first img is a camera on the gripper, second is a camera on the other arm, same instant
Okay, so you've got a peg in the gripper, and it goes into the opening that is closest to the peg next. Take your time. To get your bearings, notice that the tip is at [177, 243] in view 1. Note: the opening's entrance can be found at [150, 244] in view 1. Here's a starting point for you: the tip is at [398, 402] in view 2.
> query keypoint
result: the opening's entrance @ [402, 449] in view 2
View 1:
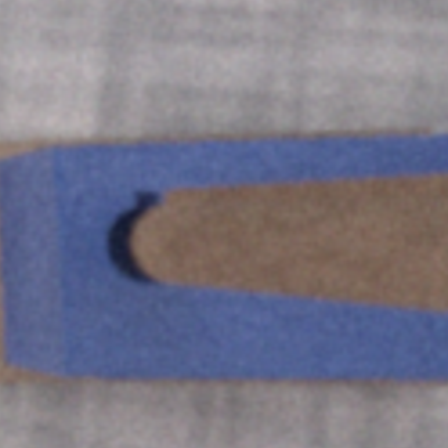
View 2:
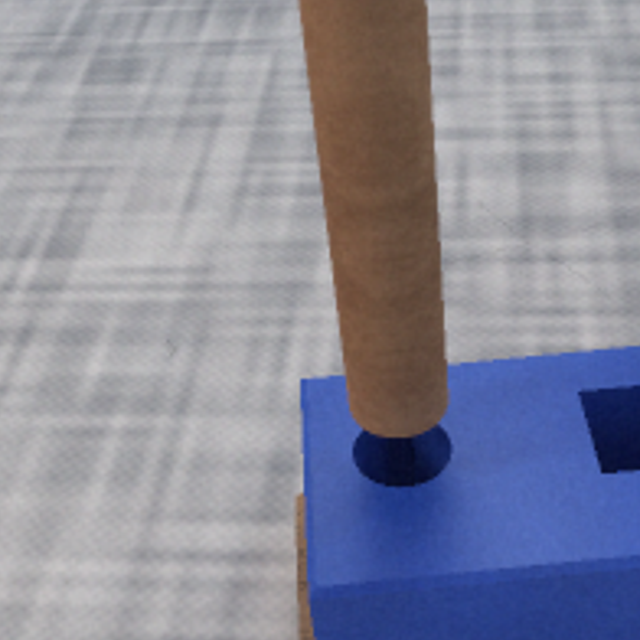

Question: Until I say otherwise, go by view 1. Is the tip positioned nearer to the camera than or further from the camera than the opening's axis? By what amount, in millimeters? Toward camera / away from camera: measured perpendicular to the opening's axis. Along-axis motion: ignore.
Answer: 0.0 mm
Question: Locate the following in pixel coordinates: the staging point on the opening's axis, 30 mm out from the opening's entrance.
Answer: [295, 240]
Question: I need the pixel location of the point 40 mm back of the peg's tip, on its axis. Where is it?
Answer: [408, 251]
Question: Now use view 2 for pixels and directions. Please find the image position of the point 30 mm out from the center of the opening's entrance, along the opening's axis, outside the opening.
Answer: [383, 209]
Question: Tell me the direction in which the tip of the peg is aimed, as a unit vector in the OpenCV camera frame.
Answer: [0.09, 0.78, 0.62]
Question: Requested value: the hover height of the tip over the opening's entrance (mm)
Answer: 6.5 mm
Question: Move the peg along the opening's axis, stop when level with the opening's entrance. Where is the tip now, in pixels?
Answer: [402, 449]
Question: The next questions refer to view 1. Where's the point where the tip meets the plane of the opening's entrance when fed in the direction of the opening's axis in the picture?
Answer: [150, 243]
